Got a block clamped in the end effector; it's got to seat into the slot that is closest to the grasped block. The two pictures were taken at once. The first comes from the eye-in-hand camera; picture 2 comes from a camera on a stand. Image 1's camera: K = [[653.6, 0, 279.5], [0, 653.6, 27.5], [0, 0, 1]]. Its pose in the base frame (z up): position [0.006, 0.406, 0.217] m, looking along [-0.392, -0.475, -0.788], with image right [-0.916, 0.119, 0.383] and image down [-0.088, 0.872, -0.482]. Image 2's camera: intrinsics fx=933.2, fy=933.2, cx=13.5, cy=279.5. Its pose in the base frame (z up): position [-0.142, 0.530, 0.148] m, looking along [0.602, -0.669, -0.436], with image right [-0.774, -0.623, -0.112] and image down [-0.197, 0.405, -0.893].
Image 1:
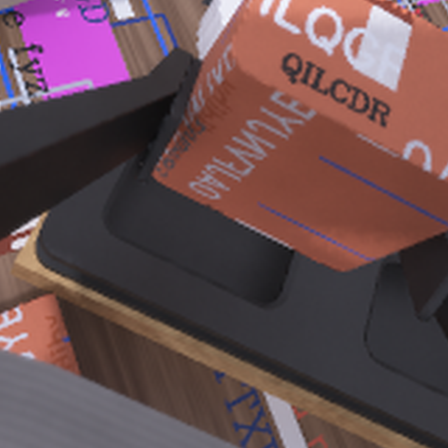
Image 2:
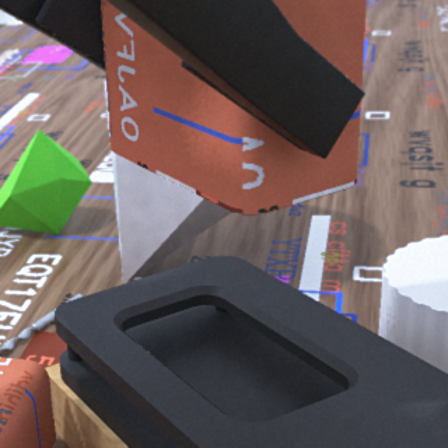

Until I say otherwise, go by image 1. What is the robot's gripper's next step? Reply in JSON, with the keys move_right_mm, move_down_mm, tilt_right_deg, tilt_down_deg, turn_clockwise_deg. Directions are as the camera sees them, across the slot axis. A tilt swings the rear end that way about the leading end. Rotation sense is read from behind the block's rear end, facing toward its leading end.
{"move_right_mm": -0.2, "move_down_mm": -0.3, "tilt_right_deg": 0, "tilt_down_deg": 0, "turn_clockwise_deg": 0}
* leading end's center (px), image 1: x=269, y=172
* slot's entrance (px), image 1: x=212, y=218
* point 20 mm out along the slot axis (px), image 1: x=235, y=199
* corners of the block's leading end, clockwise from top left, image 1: x=192, y=71, x=379, y=171, x=352, y=279, x=140, y=173
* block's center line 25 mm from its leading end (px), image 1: x=315, y=134
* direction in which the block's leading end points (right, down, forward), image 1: [-0.39, 0.48, 0.79]
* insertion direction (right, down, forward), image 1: [-0.38, 0.48, 0.79]
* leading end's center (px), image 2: x=223, y=164
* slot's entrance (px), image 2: x=226, y=344
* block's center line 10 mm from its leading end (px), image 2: x=222, y=117
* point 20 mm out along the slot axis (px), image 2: x=225, y=266
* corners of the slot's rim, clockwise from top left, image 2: x=112, y=316, x=211, y=284, x=361, y=378, x=246, y=423
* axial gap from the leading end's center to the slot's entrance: 43.9 mm
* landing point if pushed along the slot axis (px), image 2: x=226, y=345
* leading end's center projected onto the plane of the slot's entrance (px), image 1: x=212, y=219

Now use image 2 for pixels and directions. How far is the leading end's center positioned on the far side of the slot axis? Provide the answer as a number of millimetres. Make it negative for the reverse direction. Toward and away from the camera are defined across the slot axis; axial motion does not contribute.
-0.3
